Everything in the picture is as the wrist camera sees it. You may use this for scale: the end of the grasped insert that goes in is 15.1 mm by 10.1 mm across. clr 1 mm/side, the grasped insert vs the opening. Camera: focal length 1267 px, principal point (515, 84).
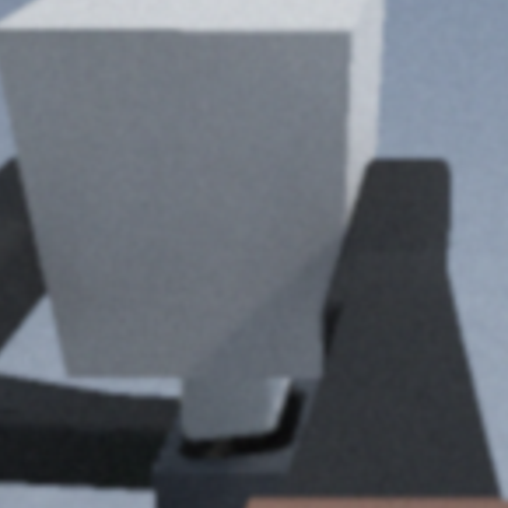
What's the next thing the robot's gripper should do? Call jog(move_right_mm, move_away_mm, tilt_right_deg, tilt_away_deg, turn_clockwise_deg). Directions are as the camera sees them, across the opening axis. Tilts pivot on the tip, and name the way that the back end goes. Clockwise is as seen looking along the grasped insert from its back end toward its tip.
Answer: jog(0.7, -0.2, 0, 0, 0)

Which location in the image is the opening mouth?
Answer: (246, 418)

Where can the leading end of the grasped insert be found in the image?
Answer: (239, 405)

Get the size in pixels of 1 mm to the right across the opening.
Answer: 8.7

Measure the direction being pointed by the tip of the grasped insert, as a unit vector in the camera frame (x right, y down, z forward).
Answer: [0.00, 0.96, 0.27]

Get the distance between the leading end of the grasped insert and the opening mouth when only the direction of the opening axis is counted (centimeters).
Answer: 0.16

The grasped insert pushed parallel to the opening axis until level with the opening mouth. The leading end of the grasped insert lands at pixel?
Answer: (240, 418)

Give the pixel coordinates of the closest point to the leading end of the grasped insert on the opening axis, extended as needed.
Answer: (245, 405)

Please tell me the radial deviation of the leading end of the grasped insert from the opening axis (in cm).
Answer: 0.07
